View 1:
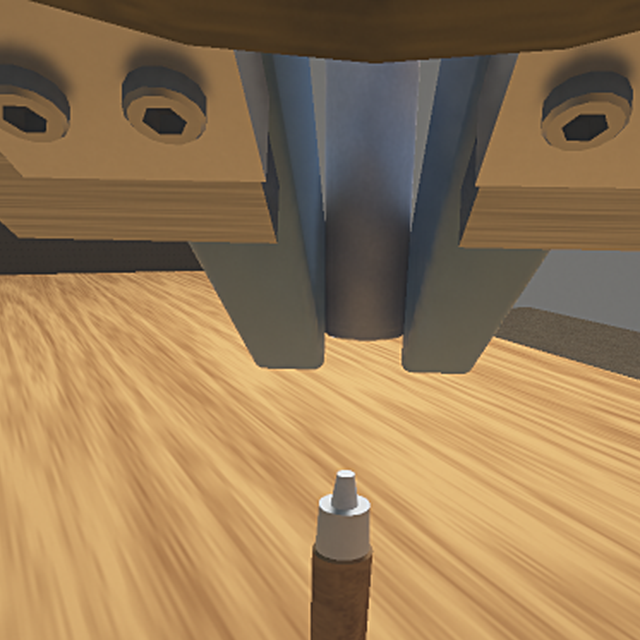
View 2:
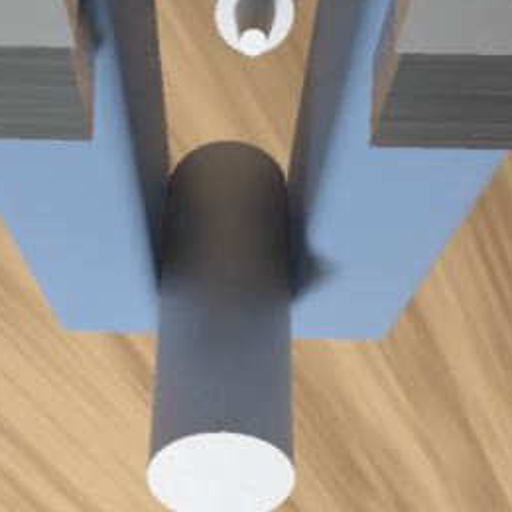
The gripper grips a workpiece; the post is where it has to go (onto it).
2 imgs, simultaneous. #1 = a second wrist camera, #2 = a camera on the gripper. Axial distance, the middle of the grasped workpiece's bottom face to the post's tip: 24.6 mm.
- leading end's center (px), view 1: [364, 333]
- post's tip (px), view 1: [345, 473]
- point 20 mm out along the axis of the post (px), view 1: [351, 364]
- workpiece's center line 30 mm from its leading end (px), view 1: [370, 120]
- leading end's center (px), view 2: [227, 193]
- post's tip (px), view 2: [253, 42]
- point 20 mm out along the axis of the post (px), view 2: [247, 145]
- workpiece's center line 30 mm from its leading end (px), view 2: [222, 401]
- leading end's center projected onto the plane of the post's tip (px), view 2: [235, 64]
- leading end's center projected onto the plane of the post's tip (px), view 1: [356, 468]
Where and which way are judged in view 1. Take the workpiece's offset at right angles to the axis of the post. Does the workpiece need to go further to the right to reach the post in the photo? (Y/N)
N
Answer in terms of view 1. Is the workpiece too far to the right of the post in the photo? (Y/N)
Y
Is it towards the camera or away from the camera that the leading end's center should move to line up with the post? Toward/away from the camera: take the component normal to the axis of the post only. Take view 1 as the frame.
towards
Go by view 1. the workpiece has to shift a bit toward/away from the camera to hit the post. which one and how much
toward, 2.7 mm
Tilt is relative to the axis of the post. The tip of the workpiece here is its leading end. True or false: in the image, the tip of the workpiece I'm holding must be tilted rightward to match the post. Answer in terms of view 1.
False
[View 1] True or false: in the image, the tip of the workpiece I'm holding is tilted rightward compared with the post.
True
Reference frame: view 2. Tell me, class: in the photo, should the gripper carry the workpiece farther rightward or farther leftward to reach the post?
It should carry it farther rightward.
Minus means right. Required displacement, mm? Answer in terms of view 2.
-2.0 mm
